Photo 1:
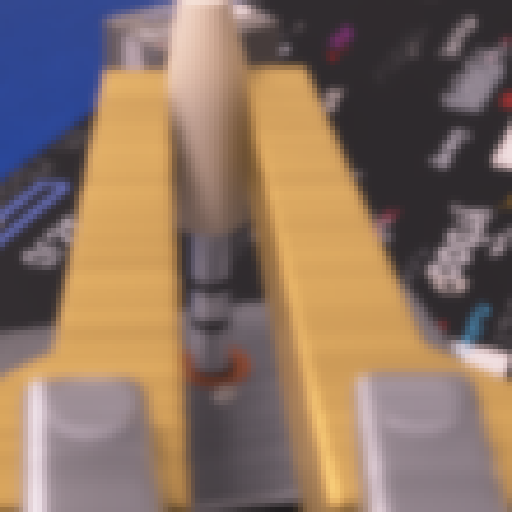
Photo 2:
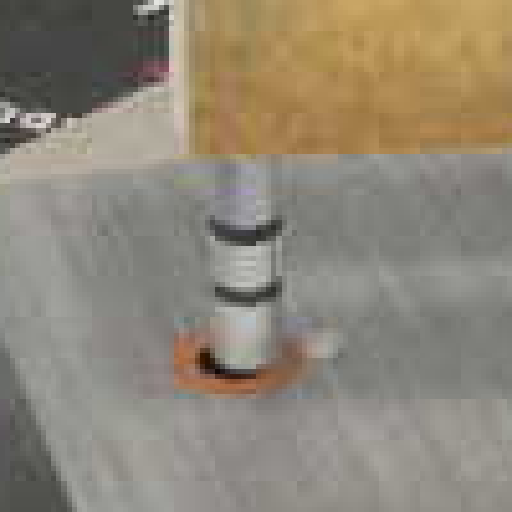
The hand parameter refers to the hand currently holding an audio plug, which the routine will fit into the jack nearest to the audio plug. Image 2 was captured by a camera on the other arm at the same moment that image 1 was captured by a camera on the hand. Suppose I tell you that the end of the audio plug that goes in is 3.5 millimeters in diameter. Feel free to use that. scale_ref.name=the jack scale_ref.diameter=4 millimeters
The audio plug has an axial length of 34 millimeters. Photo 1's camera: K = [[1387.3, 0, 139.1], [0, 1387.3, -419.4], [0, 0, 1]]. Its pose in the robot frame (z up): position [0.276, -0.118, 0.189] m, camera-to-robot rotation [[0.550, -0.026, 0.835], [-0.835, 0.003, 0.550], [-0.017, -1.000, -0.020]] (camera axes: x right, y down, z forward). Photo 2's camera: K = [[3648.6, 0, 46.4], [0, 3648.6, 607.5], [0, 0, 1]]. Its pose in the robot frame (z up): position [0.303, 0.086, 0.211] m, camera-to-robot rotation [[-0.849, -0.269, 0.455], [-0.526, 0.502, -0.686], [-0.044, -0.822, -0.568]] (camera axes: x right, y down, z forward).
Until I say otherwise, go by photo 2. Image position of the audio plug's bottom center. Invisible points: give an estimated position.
(247, 360)
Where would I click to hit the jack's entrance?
(234, 361)
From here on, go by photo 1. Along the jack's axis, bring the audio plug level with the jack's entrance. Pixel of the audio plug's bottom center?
(211, 369)
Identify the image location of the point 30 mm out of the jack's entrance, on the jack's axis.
(208, 40)
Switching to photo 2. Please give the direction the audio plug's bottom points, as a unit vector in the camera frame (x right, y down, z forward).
[0.04, 0.82, 0.57]
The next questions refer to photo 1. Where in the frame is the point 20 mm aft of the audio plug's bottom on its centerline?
(207, 150)
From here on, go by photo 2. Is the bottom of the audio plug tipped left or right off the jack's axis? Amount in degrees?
0°
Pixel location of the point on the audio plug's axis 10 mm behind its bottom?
(245, 187)
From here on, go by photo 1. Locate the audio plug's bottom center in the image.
(211, 367)
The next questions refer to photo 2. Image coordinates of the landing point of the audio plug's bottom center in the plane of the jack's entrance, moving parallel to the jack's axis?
(247, 363)
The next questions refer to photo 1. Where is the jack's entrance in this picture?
(214, 365)
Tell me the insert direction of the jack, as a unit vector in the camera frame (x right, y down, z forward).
[0.02, 1.00, 0.02]
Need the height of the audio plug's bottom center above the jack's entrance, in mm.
0
